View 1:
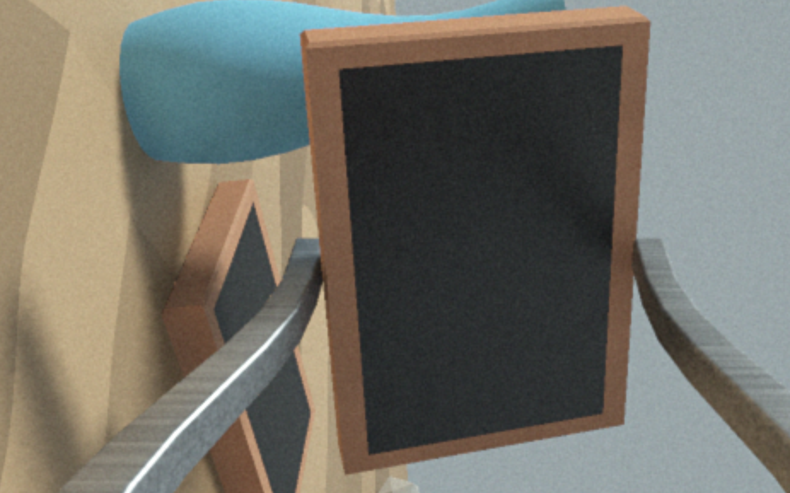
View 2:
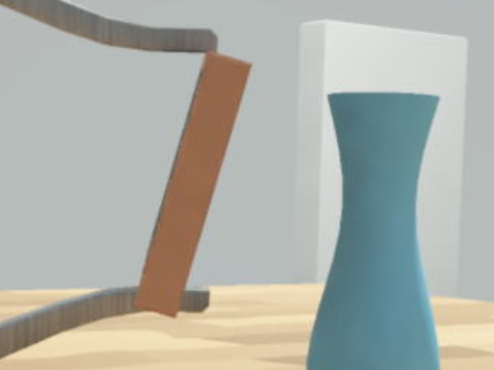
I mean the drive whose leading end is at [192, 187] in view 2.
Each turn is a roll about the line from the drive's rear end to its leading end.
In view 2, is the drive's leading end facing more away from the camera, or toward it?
Toward
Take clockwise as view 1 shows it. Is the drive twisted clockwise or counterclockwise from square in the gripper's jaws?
Counterclockwise
